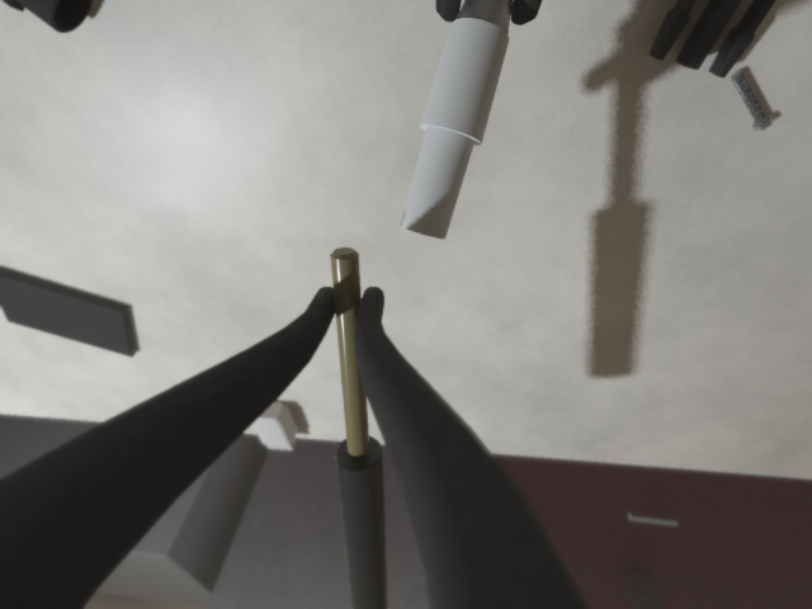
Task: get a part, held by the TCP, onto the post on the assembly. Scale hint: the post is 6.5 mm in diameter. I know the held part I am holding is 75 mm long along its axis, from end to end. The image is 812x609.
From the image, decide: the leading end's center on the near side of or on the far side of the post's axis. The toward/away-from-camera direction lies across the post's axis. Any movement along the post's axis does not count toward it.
Far side

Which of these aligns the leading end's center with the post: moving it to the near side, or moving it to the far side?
Near side

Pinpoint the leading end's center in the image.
[422, 232]

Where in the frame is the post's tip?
[344, 250]

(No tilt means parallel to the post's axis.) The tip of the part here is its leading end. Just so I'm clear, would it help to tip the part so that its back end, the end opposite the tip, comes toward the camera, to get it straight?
Yes

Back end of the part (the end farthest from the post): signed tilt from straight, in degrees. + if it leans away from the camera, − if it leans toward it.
12°

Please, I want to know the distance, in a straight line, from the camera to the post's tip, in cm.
9.6 cm

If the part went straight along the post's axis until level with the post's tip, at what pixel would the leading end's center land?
[422, 240]

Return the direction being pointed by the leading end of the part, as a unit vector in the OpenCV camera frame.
[-0.27, 0.93, 0.24]

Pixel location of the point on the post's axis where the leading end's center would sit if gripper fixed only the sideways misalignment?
[343, 242]

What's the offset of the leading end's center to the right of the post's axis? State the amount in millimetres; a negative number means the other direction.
18.2

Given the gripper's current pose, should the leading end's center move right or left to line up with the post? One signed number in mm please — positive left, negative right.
18.2

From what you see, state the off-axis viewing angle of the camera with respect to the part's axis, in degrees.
86 degrees
